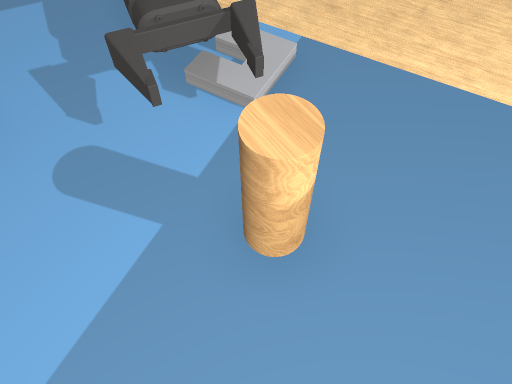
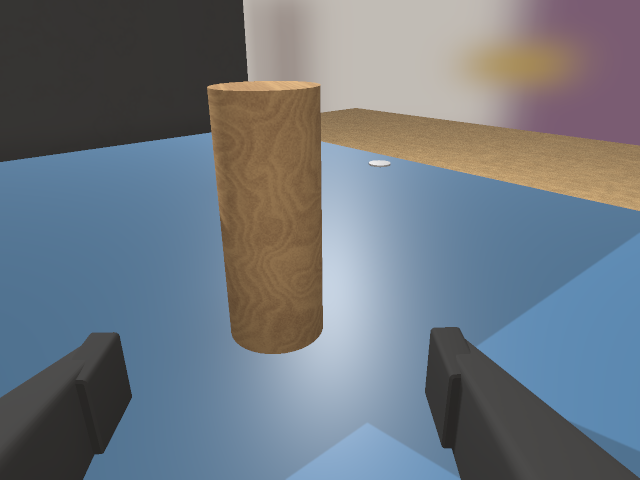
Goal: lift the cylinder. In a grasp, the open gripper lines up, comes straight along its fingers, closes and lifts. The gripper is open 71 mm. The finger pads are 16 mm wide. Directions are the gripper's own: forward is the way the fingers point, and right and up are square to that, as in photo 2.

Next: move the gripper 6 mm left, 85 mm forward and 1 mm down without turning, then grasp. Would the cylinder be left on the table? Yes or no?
Yes
